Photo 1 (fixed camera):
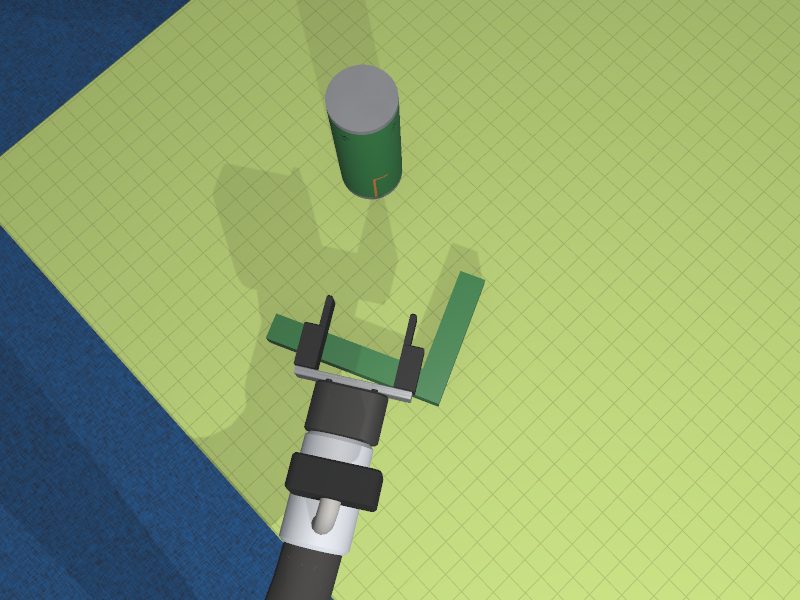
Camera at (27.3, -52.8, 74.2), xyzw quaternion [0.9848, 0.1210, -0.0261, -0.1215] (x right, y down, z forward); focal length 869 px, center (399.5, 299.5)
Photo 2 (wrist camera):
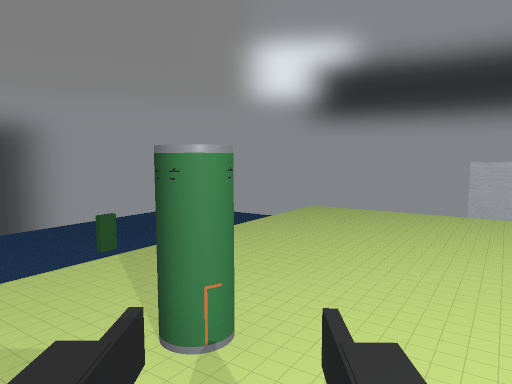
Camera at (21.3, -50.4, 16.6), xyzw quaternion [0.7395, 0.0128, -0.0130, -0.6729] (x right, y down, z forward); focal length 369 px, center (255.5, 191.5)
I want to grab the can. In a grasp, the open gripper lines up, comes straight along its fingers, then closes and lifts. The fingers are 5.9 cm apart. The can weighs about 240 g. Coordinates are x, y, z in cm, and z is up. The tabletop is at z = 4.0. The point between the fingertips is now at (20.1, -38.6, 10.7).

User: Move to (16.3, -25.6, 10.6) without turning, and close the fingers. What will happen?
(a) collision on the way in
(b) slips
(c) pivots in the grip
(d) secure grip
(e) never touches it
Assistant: d

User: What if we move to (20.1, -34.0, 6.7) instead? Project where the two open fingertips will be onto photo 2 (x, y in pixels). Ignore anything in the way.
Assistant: (180, 369) and (306, 370)

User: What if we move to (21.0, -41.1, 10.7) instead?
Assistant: (146, 381) and (368, 383)

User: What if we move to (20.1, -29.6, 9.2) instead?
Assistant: (196, 285) and (298, 286)

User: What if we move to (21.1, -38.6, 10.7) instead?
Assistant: (175, 334) and (351, 335)
